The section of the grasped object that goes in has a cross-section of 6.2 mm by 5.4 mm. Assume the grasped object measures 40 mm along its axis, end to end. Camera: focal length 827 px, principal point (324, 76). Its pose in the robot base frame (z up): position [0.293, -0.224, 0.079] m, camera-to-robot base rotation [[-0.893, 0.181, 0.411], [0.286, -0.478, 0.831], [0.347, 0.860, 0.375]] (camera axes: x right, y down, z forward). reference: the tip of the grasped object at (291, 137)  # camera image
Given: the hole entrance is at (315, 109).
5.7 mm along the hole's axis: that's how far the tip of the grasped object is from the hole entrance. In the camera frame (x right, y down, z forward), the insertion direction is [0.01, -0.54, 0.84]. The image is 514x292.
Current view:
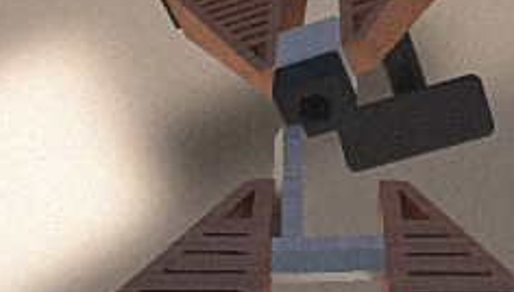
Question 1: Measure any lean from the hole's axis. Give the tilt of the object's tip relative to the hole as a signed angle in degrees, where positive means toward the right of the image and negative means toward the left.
-3°
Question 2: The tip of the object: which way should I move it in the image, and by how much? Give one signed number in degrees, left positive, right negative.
-3°
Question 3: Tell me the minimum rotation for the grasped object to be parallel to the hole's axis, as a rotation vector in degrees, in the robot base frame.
[-7, 3, 6]
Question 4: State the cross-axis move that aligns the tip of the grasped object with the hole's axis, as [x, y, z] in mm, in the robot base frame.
[-4.5, 1.0, -0.6]
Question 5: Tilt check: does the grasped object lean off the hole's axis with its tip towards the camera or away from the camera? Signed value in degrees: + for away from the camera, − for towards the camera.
9
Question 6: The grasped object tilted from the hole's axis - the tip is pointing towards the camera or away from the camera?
away
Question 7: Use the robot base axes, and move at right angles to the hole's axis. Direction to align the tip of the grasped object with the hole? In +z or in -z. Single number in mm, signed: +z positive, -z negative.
-1
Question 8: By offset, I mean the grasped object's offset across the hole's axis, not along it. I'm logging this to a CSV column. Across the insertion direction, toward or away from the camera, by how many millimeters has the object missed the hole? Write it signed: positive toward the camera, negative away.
-2
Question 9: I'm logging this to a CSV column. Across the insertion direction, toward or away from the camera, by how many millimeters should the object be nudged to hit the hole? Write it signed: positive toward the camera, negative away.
2
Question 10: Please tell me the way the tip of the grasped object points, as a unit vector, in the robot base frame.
[0.34, 0.94, -0.02]
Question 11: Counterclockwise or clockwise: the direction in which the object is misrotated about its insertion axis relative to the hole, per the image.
clockwise
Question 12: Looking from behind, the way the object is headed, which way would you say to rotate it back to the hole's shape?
Counterclockwise.
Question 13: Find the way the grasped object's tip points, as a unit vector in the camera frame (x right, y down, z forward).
[-0.04, -0.40, 0.91]
